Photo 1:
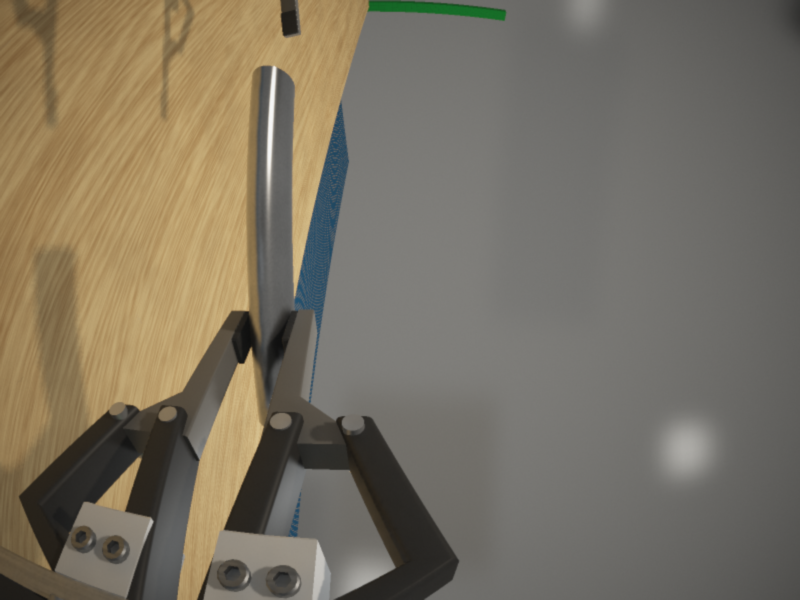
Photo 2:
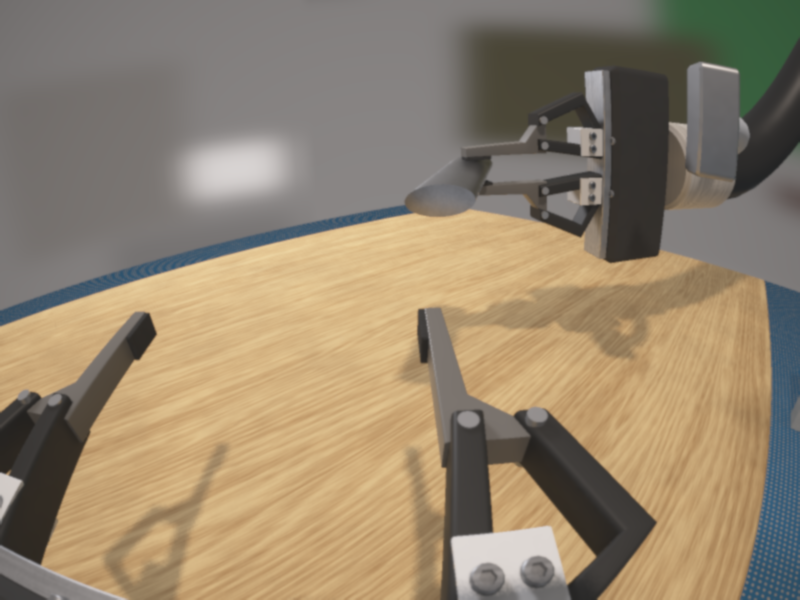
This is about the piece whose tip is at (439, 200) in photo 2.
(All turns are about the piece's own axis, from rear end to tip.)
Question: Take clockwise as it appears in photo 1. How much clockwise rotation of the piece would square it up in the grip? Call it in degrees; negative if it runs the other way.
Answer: -2
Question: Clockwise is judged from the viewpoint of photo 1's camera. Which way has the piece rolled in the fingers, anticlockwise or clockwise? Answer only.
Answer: Clockwise
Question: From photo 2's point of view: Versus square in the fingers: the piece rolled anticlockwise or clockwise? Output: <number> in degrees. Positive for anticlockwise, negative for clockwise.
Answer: 2
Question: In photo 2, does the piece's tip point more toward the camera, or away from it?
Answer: Toward
